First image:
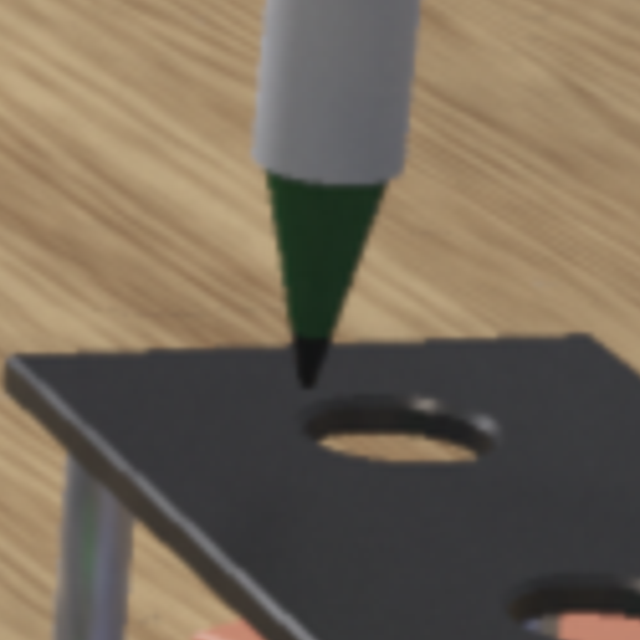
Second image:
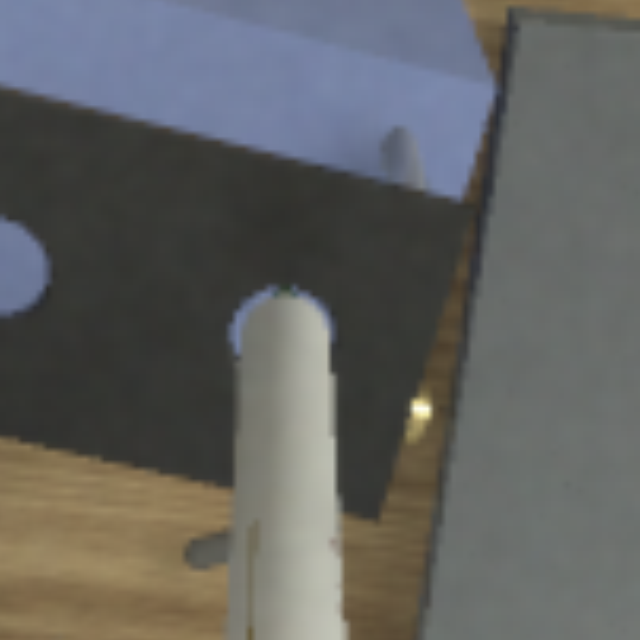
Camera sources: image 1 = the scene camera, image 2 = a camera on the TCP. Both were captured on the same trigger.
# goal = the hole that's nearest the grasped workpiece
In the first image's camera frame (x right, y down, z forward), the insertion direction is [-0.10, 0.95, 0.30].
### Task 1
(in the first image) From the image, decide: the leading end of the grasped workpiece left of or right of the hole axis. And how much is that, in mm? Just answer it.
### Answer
Left, 6.3 mm
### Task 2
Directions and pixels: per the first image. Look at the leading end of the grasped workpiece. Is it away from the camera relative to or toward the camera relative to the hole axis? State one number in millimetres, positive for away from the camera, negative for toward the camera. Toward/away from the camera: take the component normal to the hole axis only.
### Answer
-4.4
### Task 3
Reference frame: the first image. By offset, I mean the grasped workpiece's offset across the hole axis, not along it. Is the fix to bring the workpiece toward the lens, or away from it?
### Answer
Away from the lens, 4.4 mm.
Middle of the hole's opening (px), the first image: (399, 428)
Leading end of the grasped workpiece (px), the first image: (307, 386)
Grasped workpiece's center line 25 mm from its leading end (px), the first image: (341, 22)
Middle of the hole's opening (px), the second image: (282, 338)
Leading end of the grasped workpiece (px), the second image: (285, 289)
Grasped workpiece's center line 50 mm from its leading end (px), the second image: (285, 470)
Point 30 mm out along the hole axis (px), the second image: (284, 440)
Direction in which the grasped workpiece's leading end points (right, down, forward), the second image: [0.00, -0.56, 0.83]
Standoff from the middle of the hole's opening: 3.7 mm
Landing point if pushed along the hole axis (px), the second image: (284, 278)
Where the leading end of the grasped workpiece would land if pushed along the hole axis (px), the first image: (302, 440)
